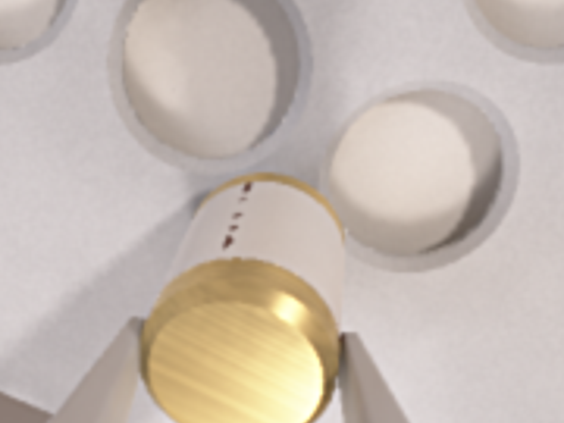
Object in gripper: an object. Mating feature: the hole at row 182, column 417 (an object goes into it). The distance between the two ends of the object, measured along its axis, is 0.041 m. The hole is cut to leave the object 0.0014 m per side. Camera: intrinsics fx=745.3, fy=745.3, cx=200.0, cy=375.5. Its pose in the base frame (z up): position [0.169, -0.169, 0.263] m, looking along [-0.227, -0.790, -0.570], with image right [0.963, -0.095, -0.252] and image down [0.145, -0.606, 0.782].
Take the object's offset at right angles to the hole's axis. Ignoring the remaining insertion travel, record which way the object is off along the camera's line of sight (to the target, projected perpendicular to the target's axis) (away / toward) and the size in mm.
Away, 1 mm
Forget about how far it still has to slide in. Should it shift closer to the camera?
Yes
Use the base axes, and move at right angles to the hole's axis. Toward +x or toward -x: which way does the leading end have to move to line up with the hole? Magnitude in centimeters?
2.5 cm +x
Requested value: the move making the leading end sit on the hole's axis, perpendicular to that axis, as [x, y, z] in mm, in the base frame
[25.2, 7.4, -8.2]
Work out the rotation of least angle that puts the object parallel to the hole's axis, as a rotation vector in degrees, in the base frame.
[-4, 6, -1]
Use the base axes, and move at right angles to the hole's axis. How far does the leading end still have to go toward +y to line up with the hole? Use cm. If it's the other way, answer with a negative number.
0.7
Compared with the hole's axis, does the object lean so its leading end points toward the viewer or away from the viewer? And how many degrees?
2° toward
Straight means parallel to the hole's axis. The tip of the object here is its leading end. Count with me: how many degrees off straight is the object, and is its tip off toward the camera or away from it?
2 degrees, toward the camera.
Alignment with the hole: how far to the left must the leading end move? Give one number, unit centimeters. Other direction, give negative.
-2.7
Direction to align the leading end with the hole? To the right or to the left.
right
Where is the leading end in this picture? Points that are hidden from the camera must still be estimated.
[267, 243]
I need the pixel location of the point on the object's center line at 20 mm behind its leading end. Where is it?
[253, 298]
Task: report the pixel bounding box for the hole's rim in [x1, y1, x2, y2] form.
[330, 92, 507, 262]
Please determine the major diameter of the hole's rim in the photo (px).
185
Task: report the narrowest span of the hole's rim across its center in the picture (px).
162
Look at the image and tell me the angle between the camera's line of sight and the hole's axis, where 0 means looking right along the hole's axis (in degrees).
20
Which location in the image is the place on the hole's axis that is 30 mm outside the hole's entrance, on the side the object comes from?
[452, 246]
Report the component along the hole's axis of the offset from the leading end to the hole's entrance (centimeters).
0.6
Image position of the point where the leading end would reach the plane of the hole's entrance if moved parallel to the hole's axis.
[267, 231]
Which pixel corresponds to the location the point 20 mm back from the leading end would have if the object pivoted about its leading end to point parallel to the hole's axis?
[266, 290]
